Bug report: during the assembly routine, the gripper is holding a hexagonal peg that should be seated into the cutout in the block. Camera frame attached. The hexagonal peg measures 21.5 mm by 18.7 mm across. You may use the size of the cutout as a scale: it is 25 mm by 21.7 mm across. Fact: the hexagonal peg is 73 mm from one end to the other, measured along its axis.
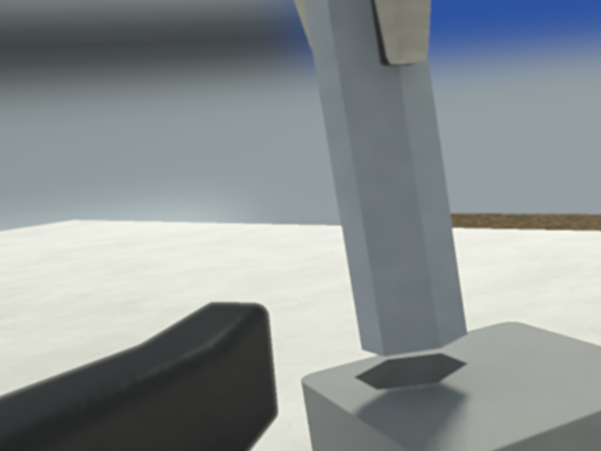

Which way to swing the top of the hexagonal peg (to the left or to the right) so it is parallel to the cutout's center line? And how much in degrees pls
1° right
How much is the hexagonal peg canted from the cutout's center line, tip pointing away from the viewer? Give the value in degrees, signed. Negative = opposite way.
-3
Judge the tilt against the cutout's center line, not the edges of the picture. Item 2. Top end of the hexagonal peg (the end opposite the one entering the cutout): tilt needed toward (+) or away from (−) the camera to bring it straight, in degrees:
3°
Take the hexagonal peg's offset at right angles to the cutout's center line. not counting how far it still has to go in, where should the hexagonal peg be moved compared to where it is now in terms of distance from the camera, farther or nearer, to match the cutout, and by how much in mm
farther, 12.6 mm
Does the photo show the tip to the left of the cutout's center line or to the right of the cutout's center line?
right
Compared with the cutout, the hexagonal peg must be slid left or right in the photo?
Left
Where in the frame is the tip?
[415, 342]
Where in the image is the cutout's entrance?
[411, 370]
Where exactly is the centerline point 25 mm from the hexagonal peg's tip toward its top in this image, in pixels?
[396, 220]
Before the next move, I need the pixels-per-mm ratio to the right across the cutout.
4.6
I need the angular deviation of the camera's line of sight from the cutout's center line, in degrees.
73
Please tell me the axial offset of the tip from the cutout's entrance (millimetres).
9.8
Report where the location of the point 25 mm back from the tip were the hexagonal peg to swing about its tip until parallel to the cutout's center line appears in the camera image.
[399, 220]
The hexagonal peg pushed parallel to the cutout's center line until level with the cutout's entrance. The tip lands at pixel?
[420, 387]
